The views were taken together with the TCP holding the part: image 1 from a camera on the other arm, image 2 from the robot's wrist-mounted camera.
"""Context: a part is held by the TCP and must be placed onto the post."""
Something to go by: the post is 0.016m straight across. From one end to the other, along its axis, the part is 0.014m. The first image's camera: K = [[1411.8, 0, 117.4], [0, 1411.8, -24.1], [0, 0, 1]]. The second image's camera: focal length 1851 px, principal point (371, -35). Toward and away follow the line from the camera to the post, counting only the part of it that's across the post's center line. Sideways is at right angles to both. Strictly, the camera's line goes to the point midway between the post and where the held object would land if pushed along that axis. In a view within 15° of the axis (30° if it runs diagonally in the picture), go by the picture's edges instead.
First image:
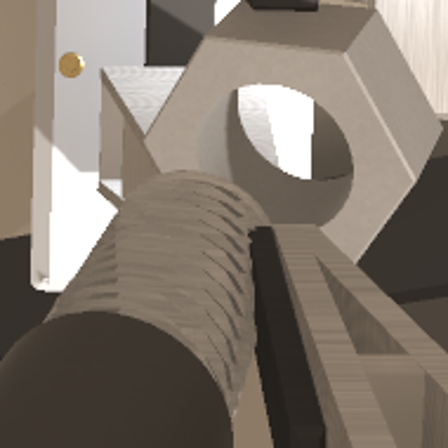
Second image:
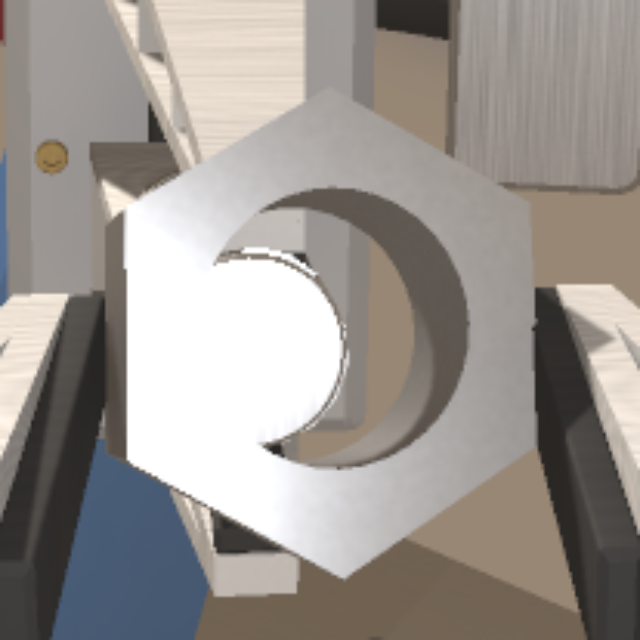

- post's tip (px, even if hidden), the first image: (194, 249)
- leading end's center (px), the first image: (273, 160)
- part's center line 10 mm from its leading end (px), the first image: (300, 123)
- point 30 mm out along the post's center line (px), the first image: (246, 141)
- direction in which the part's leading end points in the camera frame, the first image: [-0.40, 0.30, -0.87]
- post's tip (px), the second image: (250, 351)
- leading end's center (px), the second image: (294, 332)
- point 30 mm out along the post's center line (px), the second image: (284, 422)
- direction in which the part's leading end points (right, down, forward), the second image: [-0.23, 0.22, 0.95]
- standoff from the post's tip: 0.0204 m
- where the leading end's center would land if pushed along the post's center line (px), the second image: (269, 296)
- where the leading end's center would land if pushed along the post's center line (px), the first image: (241, 237)
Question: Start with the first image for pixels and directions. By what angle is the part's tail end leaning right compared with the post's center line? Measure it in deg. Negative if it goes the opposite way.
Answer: 7
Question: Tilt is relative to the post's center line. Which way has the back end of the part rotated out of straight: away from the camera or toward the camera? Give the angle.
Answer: Toward the camera, 9°
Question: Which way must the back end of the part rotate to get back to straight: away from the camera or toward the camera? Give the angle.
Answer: Away from the camera, 9°
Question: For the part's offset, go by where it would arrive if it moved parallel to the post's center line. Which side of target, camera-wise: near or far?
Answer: Near.
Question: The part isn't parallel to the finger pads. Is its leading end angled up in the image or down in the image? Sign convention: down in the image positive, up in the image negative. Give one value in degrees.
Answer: 12
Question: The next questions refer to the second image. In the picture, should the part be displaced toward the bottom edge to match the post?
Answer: Yes
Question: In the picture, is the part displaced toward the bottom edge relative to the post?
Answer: No
